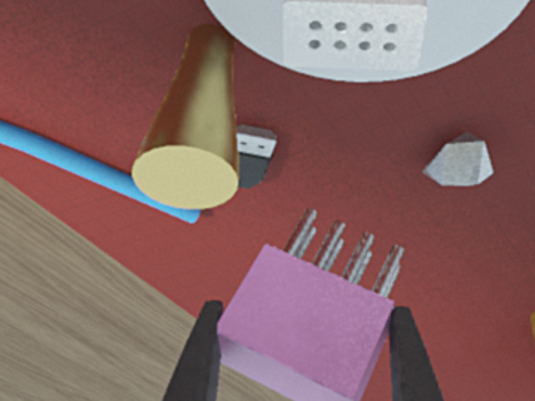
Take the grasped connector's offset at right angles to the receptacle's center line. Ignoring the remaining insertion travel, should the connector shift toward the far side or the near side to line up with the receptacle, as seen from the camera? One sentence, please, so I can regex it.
It should shift toward the near side.
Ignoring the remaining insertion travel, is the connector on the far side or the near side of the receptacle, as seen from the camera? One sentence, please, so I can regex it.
It is on the far side.
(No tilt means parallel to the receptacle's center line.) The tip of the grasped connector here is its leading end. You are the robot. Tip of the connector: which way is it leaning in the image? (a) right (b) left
a
